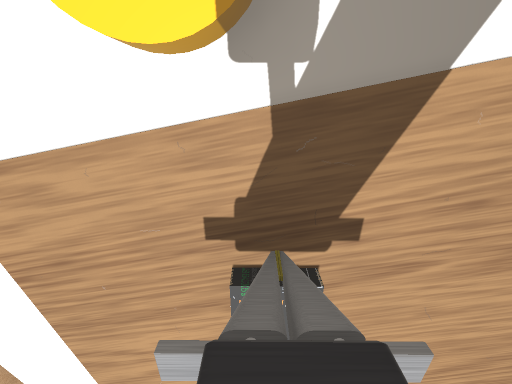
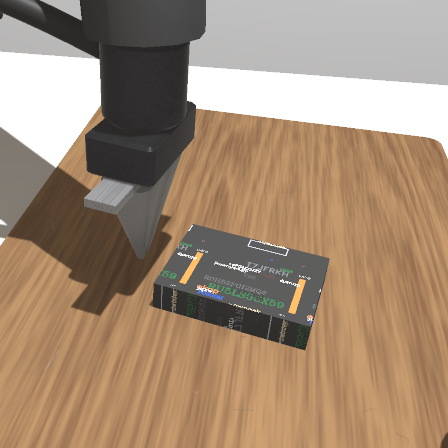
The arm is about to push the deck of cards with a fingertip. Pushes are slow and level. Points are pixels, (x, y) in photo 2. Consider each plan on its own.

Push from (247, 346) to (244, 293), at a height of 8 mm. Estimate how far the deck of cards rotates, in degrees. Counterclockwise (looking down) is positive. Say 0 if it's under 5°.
0

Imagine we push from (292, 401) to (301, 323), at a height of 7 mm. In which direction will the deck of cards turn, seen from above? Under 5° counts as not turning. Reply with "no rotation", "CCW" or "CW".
CCW

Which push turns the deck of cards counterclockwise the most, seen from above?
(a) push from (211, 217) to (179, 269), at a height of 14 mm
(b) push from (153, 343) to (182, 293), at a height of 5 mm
(a)

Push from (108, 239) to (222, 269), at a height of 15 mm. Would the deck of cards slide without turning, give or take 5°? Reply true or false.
true

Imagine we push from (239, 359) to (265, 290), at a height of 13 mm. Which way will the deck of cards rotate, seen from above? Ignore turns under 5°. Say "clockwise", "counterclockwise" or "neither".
counterclockwise

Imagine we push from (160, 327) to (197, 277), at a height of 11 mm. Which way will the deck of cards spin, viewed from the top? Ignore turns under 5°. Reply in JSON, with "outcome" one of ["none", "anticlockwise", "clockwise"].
{"outcome": "clockwise"}

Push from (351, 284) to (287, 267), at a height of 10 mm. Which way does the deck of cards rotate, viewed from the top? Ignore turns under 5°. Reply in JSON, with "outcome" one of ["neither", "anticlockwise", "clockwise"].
{"outcome": "anticlockwise"}

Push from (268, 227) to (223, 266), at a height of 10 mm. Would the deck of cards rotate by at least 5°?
Yes

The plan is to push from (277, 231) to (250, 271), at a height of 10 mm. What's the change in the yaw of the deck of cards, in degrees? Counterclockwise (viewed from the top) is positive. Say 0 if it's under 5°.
0

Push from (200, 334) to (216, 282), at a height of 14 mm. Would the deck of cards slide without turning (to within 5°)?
No.

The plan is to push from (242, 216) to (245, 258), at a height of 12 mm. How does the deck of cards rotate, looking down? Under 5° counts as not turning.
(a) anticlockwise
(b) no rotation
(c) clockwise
b

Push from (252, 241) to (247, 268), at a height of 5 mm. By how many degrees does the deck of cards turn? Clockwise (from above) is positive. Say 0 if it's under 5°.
0

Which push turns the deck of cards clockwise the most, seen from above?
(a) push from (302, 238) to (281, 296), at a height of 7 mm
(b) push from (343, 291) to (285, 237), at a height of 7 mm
(a)
